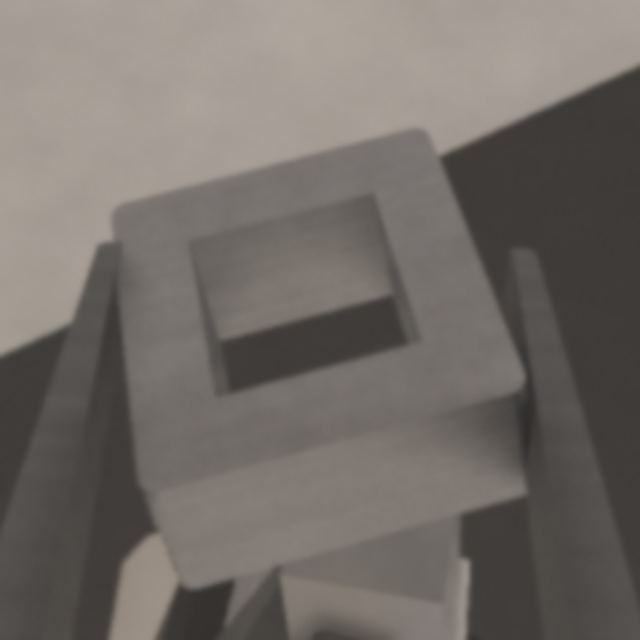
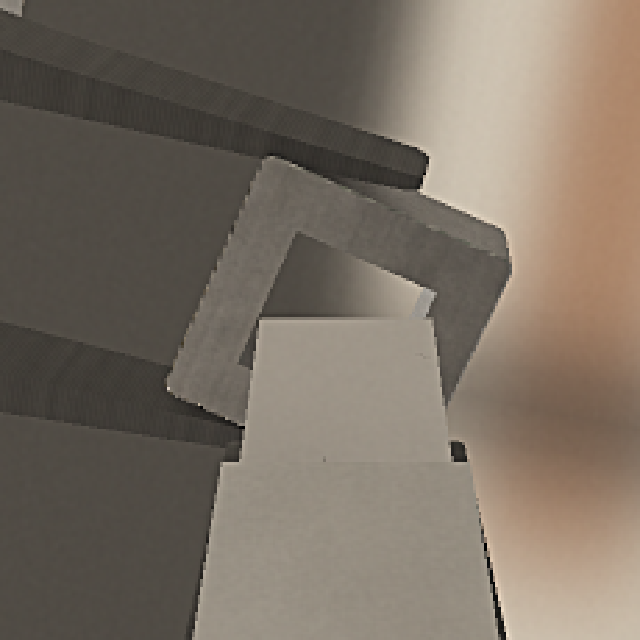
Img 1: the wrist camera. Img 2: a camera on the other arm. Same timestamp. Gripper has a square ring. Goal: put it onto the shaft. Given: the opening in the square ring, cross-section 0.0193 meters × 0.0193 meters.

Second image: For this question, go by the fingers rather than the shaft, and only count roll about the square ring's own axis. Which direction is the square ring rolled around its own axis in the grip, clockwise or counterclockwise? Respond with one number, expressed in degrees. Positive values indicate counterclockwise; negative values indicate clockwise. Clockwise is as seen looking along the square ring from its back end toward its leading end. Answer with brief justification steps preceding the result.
Across its leading end, its midline runs from [212, 273] to [459, 383]
Square in the fingers, that would run from [203, 300] to [468, 356]
So it's rolled about 12° counterclockwise
Answer: 12
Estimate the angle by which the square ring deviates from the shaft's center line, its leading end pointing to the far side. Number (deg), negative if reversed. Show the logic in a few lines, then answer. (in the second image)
Leading end at [336, 328]
10 mm back along its center line: [341, 305]
If it were straight, that would be at [336, 296]
The difference has a component of 8.2 px to the far side
At about 6.88 px/mm, that's 8.2 / 6.88 = 1.2 mm
Its back end leans asin(1.2 / 10) = 7° that way, so its leading end points to the near side
Answer: -7
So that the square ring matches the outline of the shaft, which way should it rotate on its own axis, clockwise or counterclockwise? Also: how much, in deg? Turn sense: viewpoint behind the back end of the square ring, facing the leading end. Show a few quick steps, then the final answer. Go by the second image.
Across its leading end, its midline runs from [212, 273] to [459, 383]
Matched to the shaft, that would run from [201, 325] to [472, 331]
So it's rolled about 24° counterclockwise
Answer: Clockwise, 24 degrees
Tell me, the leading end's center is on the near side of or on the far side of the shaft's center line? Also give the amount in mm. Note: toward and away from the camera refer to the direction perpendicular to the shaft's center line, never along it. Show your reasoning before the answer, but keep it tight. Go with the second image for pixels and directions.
The second image: leading end at [336, 328], shaft at [345, 396]
The first image: leading end at [324, 389], shaft at [374, 509]
Let g be the gap along the axis, d the offset away from the second image's camera, and s the offset to the right in the second image
s ≈ -1.2 mm
In the second image it looks 8.5 mm out along the axis: 0.46 g - 0.89 d - 0.01 s = 8.5
In the first image it looks 11.5 mm out along the axis: 0.44 g + 0.18 d + 0.88 s = 11.5
Solving: g = 26.8 mm, d = 4.3 mm
Answer: Far side, 4.3 mm
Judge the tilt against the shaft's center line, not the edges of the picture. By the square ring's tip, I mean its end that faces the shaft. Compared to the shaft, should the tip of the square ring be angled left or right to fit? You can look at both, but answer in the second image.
Right.
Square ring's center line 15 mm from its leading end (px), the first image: [301, 295]
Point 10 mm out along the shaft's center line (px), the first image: [372, 467]
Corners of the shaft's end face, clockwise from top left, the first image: [313, 425], [463, 449], [443, 604], [280, 575]
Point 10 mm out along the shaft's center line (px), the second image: [345, 355]
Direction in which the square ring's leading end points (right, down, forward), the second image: [-0.07, 0.17, -0.98]
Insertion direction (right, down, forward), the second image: [0.00, 0.29, -0.96]
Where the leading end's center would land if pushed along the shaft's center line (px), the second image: [334, 433]
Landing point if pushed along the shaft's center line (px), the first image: [335, 514]
